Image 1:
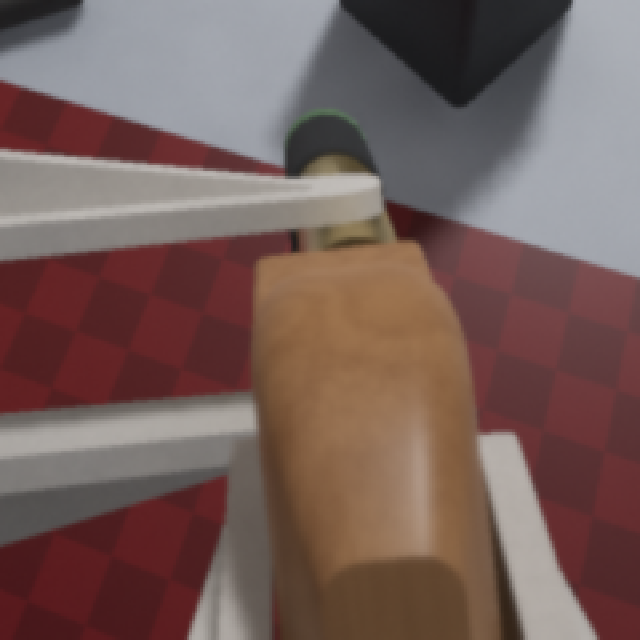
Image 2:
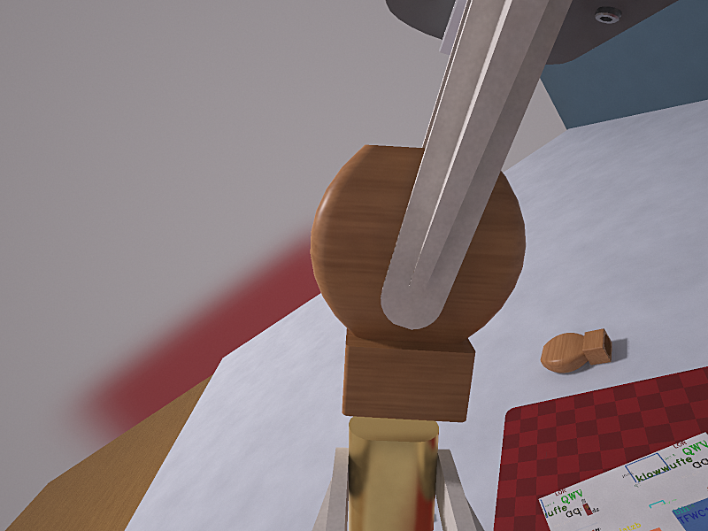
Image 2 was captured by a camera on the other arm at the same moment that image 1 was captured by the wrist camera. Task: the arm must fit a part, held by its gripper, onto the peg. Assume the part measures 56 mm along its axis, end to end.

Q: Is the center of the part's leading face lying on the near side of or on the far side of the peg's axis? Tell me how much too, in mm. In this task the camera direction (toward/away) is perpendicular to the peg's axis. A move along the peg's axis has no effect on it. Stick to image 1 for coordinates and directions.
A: Far side, 1 mm

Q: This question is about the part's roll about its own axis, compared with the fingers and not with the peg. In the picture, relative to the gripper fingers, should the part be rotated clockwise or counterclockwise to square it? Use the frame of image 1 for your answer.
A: It should be rotated clockwise.

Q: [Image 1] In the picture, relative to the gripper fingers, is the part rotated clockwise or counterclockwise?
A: It's rotated counterclockwise.

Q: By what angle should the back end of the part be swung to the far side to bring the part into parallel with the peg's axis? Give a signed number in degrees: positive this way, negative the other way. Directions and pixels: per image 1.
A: -3

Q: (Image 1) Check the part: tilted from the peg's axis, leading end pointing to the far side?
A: No

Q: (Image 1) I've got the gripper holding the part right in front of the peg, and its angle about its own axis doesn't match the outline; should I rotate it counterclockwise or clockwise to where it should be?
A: Rotate it 3° clockwise.

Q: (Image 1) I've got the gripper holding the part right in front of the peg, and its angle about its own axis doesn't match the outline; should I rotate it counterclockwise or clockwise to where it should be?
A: Rotate it 3° clockwise.

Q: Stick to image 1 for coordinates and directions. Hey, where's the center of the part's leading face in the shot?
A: (351, 380)

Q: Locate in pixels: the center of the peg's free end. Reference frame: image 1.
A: (361, 338)

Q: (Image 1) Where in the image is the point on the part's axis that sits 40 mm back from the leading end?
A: (387, 606)

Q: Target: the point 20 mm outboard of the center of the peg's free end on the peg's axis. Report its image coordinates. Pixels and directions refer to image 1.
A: (376, 406)

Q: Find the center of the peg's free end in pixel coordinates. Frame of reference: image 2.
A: (393, 425)

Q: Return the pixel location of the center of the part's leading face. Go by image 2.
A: (400, 398)

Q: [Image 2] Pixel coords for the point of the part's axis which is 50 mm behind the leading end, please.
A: (421, 178)

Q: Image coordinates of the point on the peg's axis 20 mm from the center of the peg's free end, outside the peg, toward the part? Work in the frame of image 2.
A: (395, 348)

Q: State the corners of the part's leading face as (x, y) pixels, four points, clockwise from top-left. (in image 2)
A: (344, 376), (451, 382), (467, 423), (341, 416)

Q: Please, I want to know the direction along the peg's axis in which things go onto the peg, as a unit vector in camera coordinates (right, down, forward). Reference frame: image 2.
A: [0.00, 0.97, 0.24]

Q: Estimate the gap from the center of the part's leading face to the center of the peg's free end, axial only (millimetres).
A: 8 mm

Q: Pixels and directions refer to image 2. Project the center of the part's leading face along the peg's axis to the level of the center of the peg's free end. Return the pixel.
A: (399, 429)

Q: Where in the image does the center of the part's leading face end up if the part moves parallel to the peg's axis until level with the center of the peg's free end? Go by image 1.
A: (347, 353)
